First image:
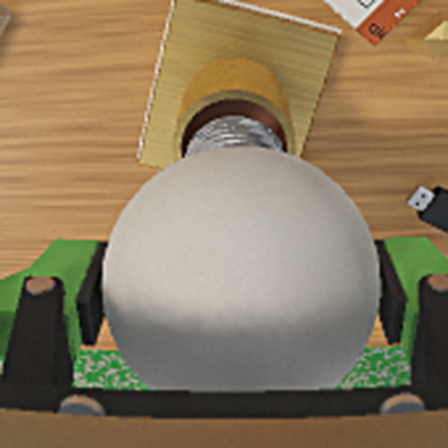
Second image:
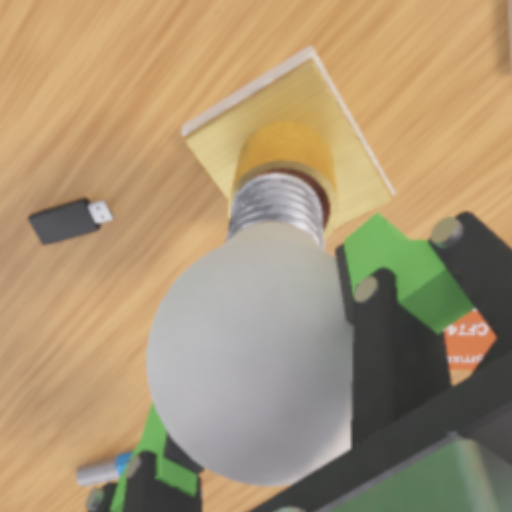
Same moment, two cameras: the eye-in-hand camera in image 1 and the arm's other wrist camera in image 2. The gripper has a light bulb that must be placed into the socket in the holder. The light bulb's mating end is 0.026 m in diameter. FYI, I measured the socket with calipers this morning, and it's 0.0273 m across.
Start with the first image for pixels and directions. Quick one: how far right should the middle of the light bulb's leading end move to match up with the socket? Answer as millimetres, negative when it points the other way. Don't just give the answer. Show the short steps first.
Leading end at [234, 161], socket at [234, 149]
Gap along the axis ≈ 2.8 mm
Pushed straight in, it lands at [234, 157]
Its miss has a component of 1.0 px right
Scale that way ≈ 3.89 px/mm
Offset = 1.0 / 3.89 = 0.3 mm
Answer: -0.3

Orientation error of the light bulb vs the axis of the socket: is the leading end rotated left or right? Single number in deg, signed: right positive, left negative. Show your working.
Leading end at [234, 161]
50 mm back along its center line: [240, 266]
If it were straight, that would be at [233, 274]
The difference has a component of 6.9 px right
At about 5.45 px/mm, that's 6.9 / 5.45 = 1.3 mm
Its tail end leans asin(1.3 / 50) = 1° that way, so its leading end points left
Answer: -1

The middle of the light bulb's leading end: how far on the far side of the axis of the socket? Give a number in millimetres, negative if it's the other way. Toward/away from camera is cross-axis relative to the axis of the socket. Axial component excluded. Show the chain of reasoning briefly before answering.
The first image: leading end at [234, 161], socket at [234, 149]
The second image: leading end at [276, 211], socket at [283, 211]
Let g be the gap along the axis, d the offset away from the first image's camera, and s the offset to the right in the first image
s ≈ 0.3 mm
In the first image it looks 3.2 mm out along the axis: 0.4 g + 0.92 d = 3.2
In the second image it looks 0.2 mm out along the axis: 0.49 g - 0.58 d + 0.65 s = 0.2
Solving: g = 2.7 mm, d = 2.3 mm
Answer: 2.3

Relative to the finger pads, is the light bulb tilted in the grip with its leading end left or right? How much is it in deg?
Left, 1 degree

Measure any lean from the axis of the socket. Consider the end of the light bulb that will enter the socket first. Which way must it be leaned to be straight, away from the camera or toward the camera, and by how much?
Toward the camera, 2°

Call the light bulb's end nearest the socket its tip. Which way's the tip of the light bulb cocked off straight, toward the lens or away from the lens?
Away
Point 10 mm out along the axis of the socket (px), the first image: [233, 165]
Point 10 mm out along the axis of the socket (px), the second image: [282, 228]
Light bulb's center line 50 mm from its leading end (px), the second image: [269, 335]
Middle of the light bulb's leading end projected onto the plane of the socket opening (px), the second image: [276, 206]

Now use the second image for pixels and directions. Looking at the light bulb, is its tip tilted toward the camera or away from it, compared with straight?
toward
